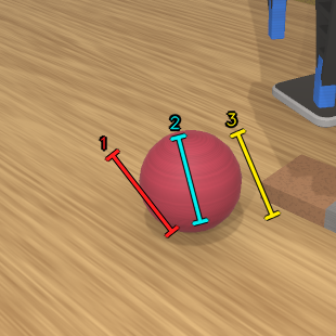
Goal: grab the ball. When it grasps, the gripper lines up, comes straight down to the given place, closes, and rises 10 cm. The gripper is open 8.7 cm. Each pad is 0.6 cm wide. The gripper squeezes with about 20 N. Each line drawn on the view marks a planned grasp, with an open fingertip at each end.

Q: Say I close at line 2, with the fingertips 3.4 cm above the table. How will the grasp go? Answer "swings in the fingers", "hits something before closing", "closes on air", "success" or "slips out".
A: success
